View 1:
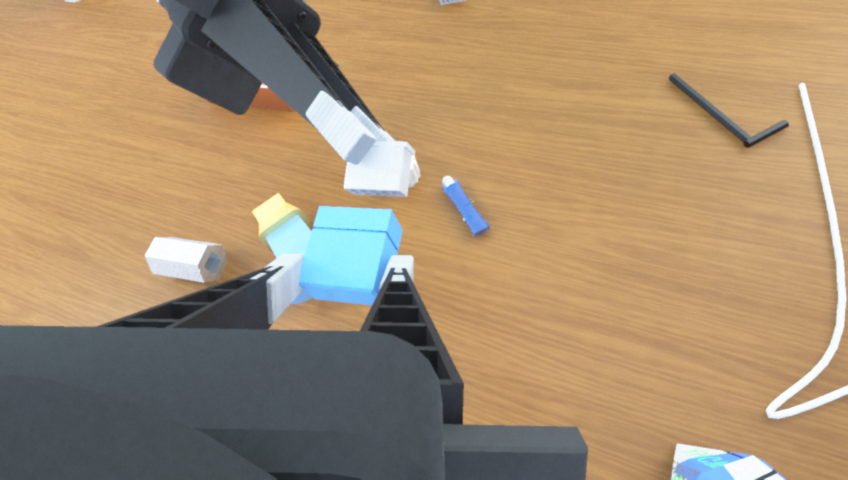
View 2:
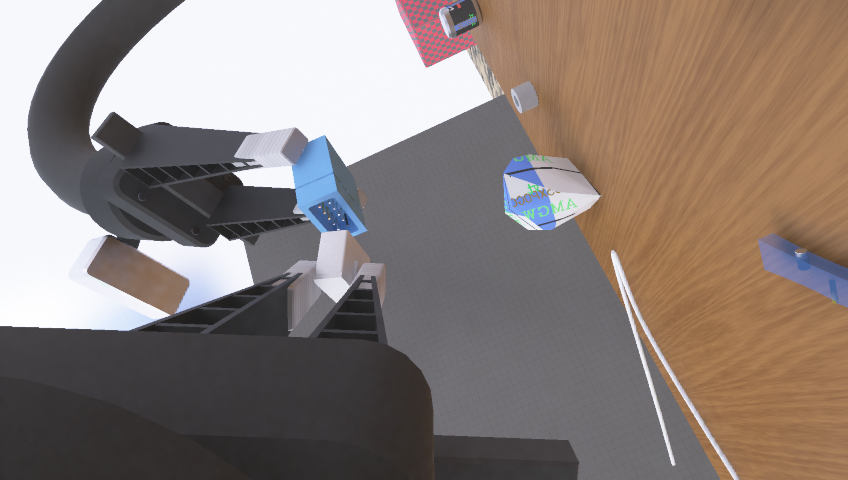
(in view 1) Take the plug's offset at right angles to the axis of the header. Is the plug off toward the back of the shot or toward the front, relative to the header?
Toward the back
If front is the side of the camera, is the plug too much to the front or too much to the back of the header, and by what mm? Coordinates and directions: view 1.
Too much to the back, 0.8 mm.
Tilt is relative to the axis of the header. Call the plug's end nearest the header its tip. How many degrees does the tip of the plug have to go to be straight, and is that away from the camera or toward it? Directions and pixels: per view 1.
17°, toward the camera
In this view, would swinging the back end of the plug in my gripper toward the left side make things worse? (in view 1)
Yes
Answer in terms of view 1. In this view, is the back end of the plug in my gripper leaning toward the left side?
Yes
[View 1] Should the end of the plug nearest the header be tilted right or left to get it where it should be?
left
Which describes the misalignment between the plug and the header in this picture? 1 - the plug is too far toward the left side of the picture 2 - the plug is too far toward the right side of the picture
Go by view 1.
2
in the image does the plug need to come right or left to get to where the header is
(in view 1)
left
